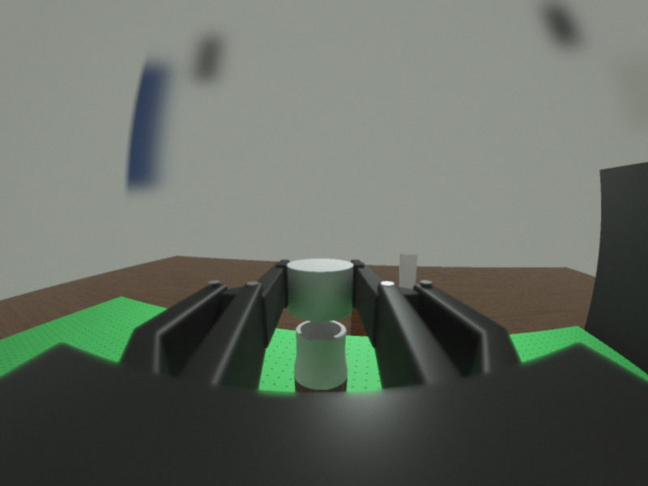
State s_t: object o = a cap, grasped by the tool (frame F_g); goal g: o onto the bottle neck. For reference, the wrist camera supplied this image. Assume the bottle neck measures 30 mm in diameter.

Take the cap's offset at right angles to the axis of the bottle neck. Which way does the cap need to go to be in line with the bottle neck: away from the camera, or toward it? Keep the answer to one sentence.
It needs to go away from the camera.
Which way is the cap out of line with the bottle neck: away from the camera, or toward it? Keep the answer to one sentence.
It is out of line toward the camera.
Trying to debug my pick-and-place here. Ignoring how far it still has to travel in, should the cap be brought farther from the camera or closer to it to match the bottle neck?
Farther
